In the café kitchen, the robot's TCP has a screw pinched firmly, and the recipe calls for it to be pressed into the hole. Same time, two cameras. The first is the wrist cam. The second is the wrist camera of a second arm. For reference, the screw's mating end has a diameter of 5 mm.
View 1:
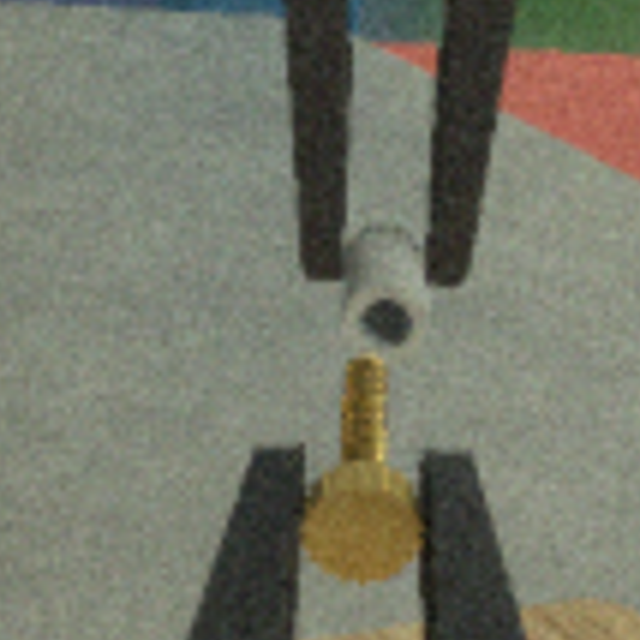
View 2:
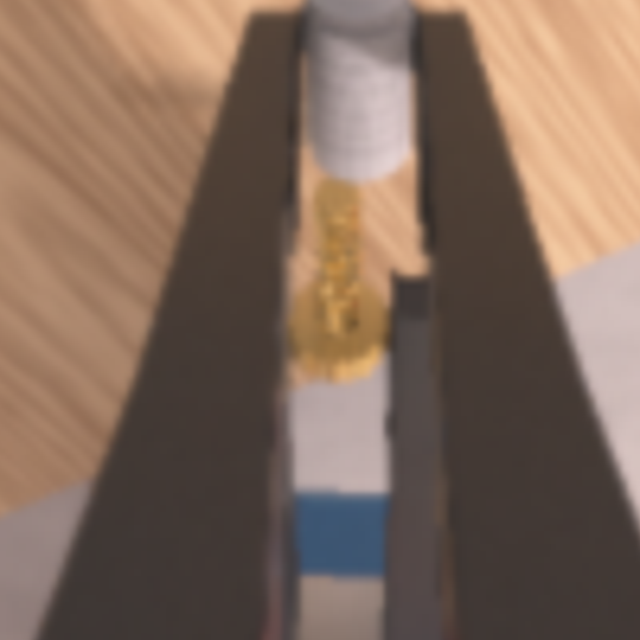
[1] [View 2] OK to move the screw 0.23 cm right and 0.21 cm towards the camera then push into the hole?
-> Not yet. Swing the screw's rear end 8° towards the camera, pivoting on its leading end. Then make that move, and slide it straight in.

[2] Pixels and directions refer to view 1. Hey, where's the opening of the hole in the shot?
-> (385, 324)

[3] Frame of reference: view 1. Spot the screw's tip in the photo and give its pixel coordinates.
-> (365, 373)

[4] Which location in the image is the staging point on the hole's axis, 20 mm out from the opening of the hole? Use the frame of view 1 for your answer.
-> (388, 391)

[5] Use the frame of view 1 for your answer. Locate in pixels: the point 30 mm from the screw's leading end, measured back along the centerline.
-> (361, 528)

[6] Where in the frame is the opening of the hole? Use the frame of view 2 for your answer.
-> (359, 143)

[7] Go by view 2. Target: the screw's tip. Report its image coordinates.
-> (337, 192)

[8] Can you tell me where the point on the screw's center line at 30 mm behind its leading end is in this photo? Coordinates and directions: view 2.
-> (338, 332)

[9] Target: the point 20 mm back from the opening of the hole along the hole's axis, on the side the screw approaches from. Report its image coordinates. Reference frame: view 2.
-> (360, 268)

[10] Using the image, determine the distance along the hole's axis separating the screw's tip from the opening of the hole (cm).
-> 1.00 cm

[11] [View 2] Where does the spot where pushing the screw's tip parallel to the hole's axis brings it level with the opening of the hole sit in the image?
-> (336, 128)

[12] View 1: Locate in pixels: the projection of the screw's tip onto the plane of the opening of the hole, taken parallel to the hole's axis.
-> (365, 340)
